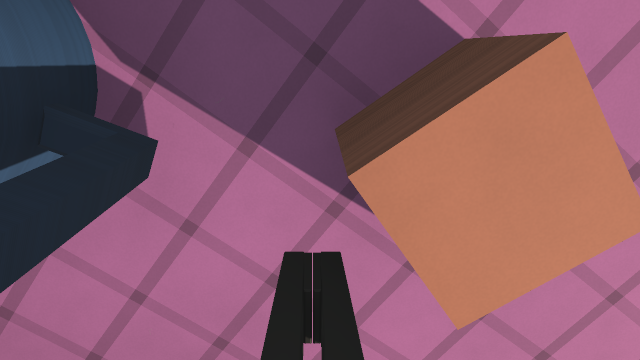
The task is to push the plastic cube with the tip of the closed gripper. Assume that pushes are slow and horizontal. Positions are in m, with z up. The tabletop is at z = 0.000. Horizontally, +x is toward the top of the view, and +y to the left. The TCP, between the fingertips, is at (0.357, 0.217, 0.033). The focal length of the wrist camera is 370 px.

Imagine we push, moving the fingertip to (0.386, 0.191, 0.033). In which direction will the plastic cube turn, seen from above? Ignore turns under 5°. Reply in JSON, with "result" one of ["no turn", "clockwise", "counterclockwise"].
{"result": "clockwise"}

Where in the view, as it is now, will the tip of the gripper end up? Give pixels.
(410, 181)
